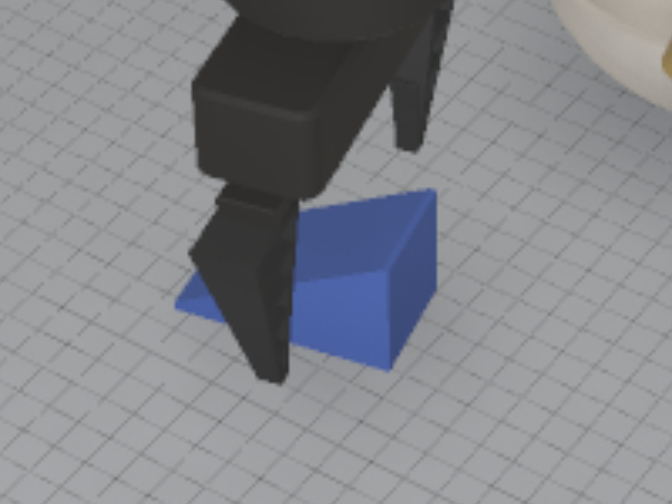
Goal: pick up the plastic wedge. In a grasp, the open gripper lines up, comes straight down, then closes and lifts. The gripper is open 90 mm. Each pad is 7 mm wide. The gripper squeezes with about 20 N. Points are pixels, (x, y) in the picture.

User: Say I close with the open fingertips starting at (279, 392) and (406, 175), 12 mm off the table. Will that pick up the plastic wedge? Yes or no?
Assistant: Yes
